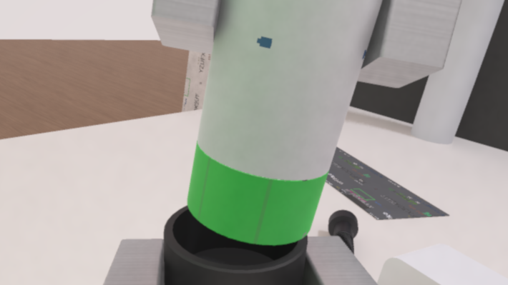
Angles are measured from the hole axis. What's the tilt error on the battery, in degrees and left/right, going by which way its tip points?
8° left
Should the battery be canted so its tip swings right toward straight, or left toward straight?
Right
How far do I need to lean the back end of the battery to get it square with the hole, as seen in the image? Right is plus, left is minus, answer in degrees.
-8°
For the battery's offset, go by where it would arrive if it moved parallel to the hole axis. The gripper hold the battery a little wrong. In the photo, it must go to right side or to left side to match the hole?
Left side
